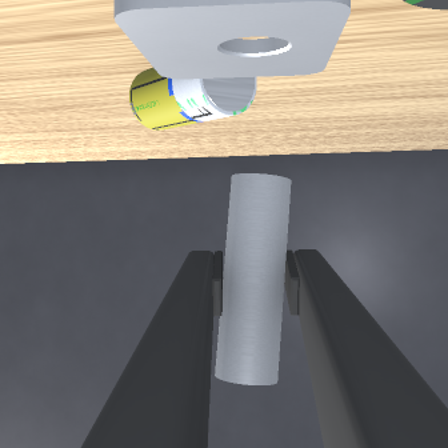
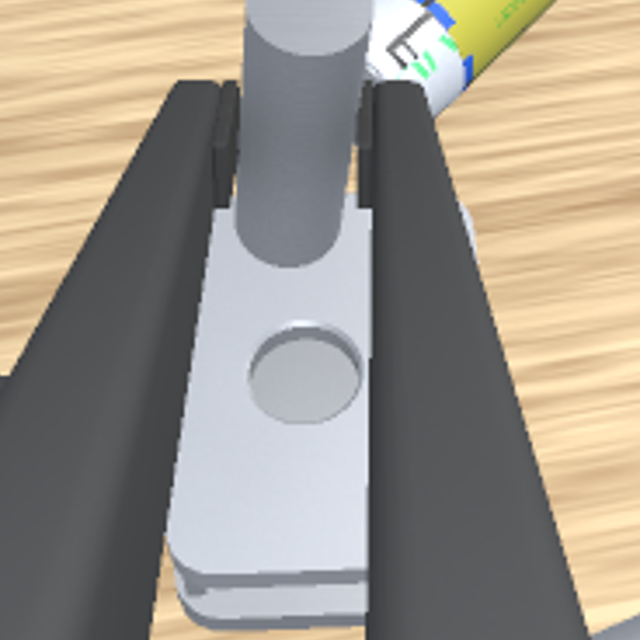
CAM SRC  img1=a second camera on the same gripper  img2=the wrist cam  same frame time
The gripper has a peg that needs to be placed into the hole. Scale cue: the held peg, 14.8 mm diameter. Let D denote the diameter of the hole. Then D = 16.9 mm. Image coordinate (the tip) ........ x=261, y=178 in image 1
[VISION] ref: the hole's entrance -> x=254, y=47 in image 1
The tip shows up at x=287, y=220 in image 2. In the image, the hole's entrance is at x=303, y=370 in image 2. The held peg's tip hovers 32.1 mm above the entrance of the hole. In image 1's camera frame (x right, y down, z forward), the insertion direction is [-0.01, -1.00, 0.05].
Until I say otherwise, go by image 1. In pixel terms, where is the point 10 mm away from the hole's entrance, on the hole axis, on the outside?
x=254, y=87
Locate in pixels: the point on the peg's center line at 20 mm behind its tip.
x=255, y=259
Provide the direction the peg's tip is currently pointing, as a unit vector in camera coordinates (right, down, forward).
[0.09, -0.98, 0.16]
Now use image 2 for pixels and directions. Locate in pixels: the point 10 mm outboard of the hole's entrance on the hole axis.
x=301, y=333
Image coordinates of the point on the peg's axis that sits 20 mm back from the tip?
x=296, y=140
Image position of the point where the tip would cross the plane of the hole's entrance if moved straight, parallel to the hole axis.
x=296, y=349
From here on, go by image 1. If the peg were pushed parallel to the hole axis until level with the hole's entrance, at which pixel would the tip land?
x=258, y=51
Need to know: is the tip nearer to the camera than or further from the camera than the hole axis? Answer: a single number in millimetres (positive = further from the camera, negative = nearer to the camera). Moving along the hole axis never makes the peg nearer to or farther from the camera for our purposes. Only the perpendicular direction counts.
3.8
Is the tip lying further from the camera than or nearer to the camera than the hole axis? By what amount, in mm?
3.8 mm further
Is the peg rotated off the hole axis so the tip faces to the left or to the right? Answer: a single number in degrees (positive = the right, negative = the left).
5
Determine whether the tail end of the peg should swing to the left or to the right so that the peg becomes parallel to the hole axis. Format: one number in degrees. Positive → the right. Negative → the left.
5
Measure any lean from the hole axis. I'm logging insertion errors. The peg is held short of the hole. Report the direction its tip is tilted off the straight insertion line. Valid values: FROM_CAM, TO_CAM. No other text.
FROM_CAM
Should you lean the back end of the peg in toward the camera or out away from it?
away
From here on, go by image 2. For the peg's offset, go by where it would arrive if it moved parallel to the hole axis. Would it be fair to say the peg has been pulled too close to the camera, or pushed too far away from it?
pushed
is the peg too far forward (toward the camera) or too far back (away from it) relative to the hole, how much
too far back, 3.9 mm
